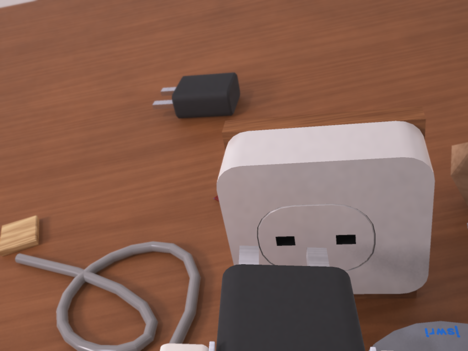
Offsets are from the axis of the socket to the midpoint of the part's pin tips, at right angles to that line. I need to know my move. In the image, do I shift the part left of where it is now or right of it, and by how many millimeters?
Right of it, 11.1 mm
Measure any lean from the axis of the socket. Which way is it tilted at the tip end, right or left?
left
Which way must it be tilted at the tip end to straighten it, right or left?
right
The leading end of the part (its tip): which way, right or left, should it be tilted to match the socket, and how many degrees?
Right, 6°
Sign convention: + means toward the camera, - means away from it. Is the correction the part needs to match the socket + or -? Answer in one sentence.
The correction is -.
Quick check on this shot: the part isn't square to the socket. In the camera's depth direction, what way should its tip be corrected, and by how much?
Toward the camera, 5°
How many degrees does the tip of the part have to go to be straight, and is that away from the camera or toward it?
5°, toward the camera
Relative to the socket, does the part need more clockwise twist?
No.
